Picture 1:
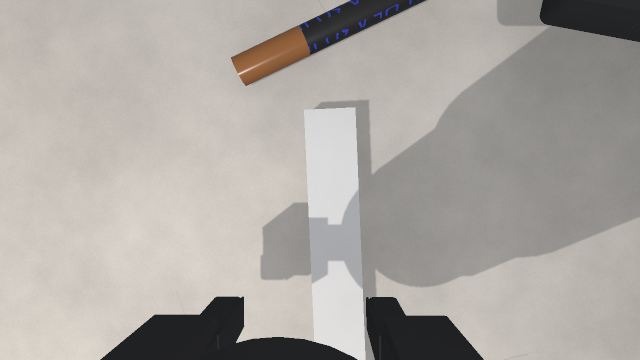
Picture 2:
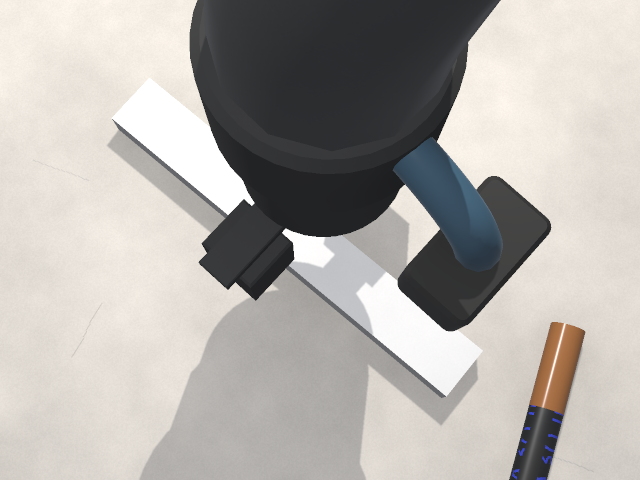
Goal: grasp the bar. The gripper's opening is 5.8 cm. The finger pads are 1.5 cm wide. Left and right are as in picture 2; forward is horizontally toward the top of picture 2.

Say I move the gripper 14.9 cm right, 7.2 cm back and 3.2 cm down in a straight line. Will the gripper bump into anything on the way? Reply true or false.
true
